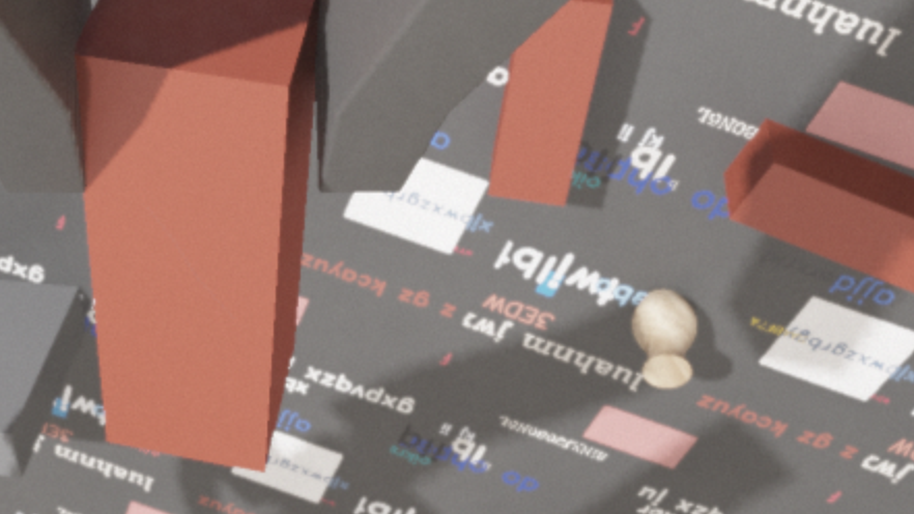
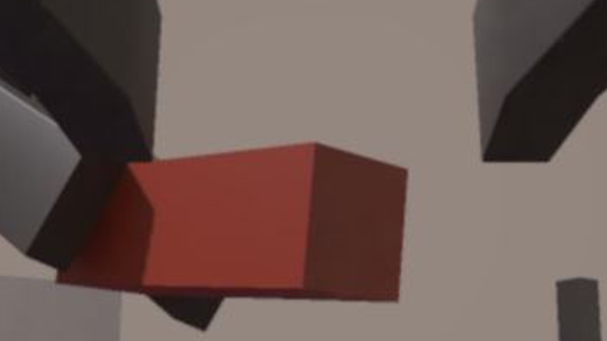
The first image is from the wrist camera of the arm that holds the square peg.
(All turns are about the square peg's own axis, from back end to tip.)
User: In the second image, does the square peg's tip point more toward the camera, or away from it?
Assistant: toward
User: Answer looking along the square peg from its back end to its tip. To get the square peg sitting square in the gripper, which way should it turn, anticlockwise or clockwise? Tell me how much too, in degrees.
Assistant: anticlockwise, 13°
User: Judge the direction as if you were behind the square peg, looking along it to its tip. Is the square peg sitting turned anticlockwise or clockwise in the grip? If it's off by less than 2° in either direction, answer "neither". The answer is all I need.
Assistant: clockwise
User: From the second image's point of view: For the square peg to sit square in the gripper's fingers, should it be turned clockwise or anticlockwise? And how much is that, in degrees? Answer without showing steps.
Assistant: clockwise, 13°
